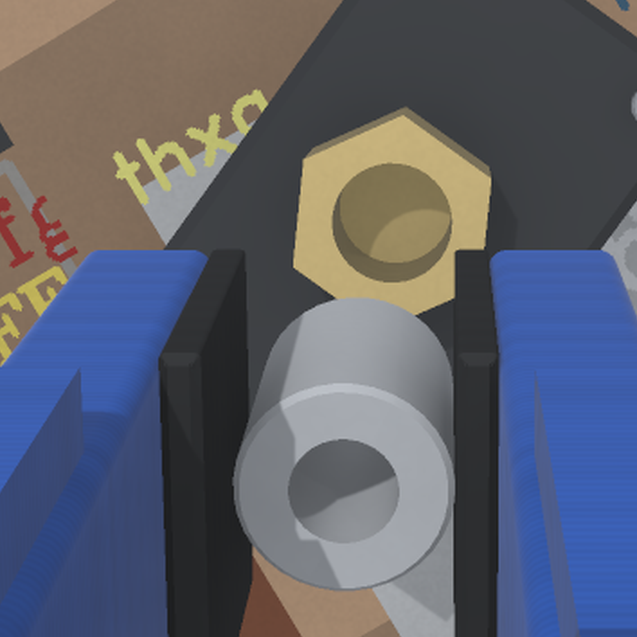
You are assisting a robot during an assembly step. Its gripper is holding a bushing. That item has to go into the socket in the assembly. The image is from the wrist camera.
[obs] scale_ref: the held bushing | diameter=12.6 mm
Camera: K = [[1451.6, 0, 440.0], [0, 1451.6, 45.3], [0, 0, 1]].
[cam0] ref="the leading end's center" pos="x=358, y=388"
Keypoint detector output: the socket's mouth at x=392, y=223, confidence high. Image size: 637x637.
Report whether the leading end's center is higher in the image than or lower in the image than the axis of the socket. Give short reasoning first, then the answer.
Leading end at x=358, y=388, socket at x=392, y=223
Gap along the axis ≈ 60.3 mm
Pushed straight in, it lands at x=392, y=233
Its miss has a component of 10.0 px down in the image
Scale that way ≈ 9.2 px/mm
Offset = 10.0 / 9.2 = 1.1 mm
Answer: Lower
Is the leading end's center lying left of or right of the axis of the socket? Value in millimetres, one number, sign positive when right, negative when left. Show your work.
Leading end at x=358, y=388, socket at x=392, y=223
Gap along the axis ≈ 60.3 mm
Pushed straight in, it lands at x=392, y=233
Its miss has a component of 0.6 px right
Scale that way ≈ 9.25 px/mm
Offset = 0.6 / 9.25 = 0.1 mm
Answer: 0.1
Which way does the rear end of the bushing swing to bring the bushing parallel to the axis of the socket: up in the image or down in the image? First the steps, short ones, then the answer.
Leading end at x=358, y=388
10 mm back along its center line: x=348, y=454
If it were straight, that would be at x=347, y=434
The difference has a component of 20.7 px down in the image
At about 16.53 px/mm, that's 20.7 / 16.53 = 1.3 mm
Its rear end leans asin(1.3 / 10) = 7° that way, so its leading end points up in the image
Answer: Up
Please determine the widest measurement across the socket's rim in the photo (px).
120
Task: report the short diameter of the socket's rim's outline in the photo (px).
119
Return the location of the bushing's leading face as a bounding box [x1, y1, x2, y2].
[263, 297, 452, 476]
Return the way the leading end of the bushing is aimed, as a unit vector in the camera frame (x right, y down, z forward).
[0.00, -0.17, 0.99]
